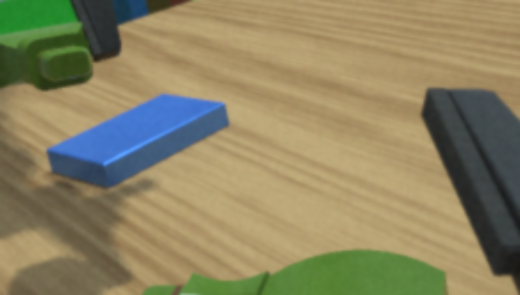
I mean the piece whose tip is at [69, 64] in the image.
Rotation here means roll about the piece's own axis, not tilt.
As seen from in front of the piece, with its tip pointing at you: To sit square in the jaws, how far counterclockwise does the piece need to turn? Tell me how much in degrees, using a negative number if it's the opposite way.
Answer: 6

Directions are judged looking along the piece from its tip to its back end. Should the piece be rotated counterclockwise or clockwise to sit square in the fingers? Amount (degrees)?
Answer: counterclockwise, 6°

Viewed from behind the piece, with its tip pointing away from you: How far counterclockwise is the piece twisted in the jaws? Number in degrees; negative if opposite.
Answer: 6
